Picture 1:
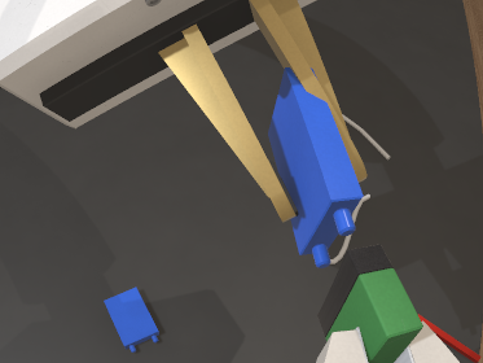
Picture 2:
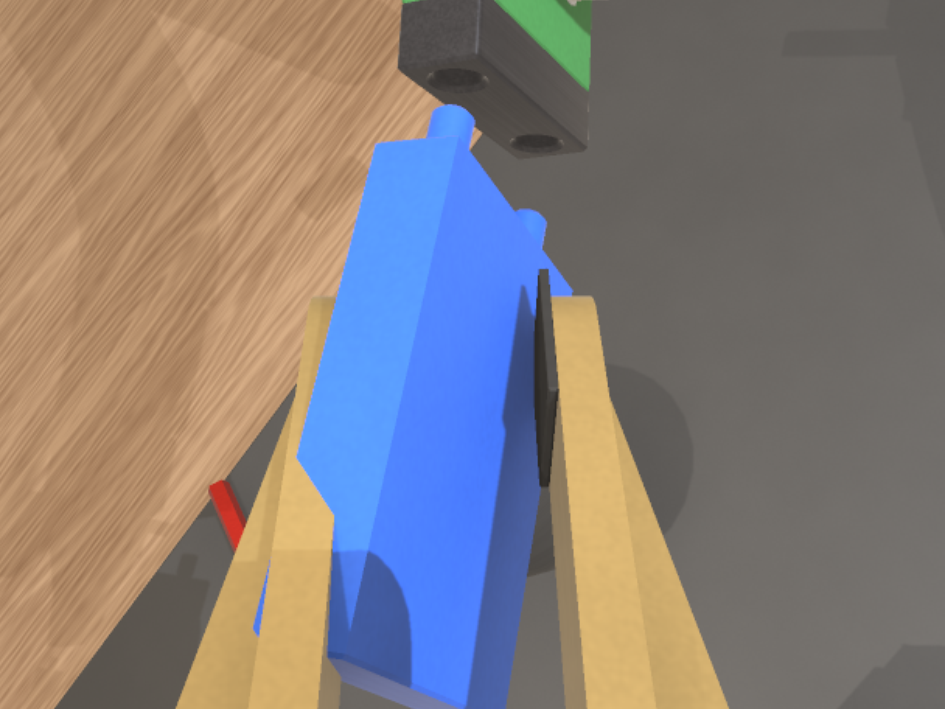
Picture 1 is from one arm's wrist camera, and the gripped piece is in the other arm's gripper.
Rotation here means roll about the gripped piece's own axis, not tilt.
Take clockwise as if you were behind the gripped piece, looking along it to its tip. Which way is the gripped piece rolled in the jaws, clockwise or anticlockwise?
anticlockwise
